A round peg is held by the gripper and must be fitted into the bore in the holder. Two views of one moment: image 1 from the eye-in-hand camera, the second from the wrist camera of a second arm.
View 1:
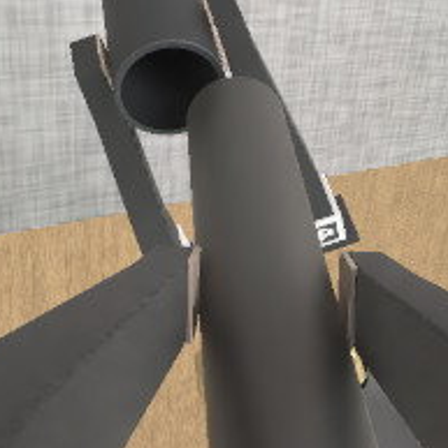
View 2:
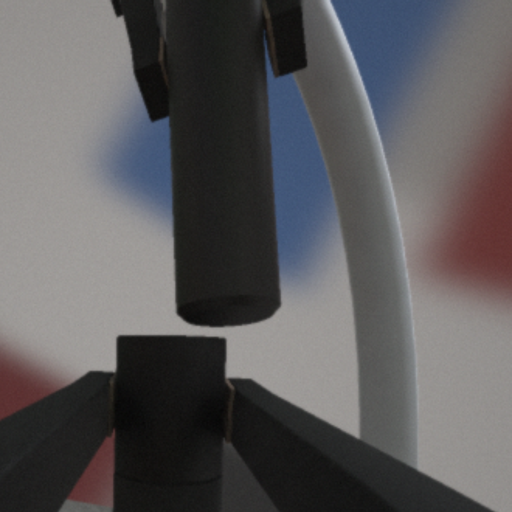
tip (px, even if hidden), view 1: [234, 117]
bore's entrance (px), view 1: [170, 90]
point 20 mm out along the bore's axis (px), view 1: [180, 137]
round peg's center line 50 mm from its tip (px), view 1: [253, 227]
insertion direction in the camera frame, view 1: [-0.18, -0.71, 0.68]
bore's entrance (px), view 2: [171, 337]
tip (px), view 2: [228, 317]
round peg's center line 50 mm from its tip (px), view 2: [219, 135]
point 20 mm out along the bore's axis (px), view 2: [173, 265]
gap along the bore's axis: 5.0 mm
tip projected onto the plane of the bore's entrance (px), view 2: [227, 336]
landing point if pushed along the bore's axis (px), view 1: [231, 106]

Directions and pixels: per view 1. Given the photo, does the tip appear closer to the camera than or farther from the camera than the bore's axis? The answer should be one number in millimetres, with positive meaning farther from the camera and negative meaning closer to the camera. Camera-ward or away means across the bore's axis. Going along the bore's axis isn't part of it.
10.2

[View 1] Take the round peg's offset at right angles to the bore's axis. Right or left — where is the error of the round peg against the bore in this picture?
Right

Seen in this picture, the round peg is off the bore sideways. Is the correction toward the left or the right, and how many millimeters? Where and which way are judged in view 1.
Toward the left, 15.1 mm

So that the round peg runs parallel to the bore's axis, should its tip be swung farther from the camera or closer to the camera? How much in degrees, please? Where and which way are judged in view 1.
closer, 9 deg
